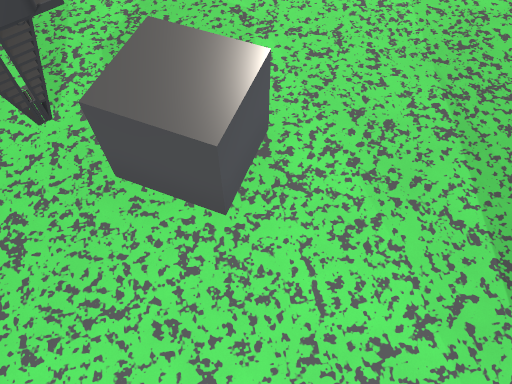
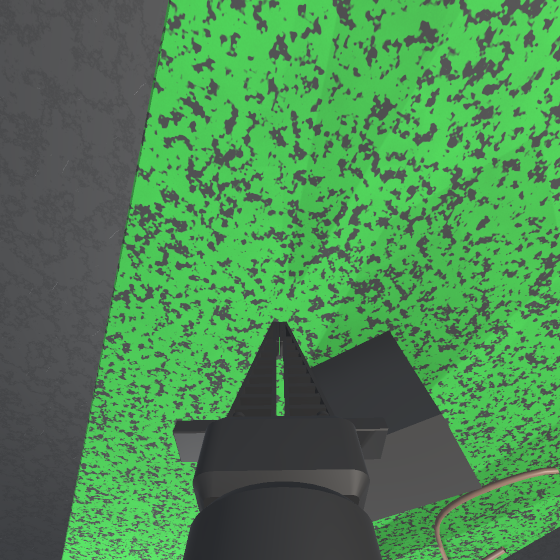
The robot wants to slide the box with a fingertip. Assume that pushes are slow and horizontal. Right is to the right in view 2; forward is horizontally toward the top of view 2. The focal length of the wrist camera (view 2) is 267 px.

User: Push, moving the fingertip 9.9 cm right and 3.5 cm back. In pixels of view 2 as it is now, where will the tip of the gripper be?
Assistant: (407, 365)

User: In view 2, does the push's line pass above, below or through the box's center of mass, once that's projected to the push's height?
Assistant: Above it

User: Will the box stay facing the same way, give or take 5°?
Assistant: No
